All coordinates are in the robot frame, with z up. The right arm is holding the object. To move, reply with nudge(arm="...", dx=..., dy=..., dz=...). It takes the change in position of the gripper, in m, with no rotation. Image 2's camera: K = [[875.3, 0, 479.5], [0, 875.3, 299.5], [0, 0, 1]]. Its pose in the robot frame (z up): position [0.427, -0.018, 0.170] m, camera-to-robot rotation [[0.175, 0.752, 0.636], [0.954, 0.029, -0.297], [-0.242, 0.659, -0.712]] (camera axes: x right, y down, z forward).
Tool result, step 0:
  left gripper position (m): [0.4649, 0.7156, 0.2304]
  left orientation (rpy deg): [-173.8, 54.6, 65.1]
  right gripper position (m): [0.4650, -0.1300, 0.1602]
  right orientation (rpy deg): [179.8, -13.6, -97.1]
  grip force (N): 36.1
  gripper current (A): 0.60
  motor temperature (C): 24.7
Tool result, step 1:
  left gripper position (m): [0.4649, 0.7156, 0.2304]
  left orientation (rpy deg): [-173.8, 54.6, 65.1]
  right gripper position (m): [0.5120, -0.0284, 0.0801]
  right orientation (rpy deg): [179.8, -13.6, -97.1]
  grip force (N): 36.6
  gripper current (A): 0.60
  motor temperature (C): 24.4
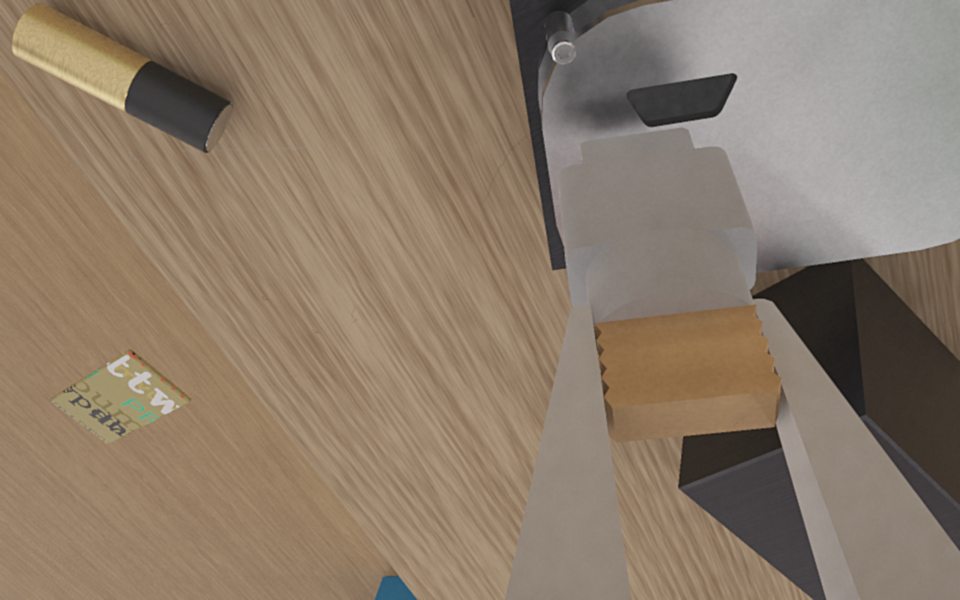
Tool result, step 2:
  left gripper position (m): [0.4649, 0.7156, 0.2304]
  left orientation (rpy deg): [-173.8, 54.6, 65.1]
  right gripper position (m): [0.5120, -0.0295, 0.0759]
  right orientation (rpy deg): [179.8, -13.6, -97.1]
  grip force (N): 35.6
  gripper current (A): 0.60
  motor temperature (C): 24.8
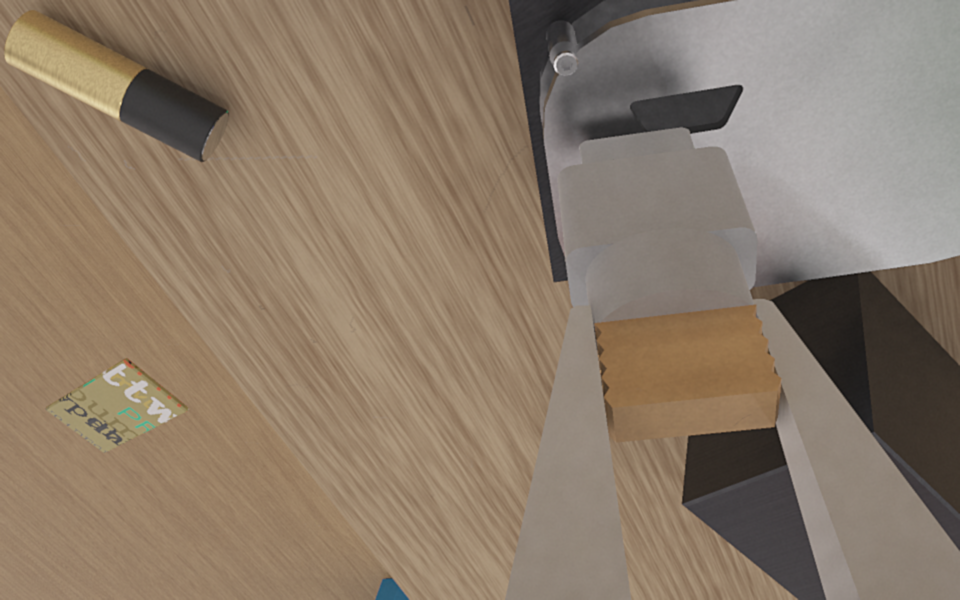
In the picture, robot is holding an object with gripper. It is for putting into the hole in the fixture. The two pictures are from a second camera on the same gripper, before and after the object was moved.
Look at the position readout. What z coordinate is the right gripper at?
0.0759 m
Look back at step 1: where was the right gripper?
[0.5120, -0.0284, 0.0801]
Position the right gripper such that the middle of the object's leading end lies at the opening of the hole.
nudge(arm="right", dx=-0.0038, dy=0.0087, dz=-0.0059)
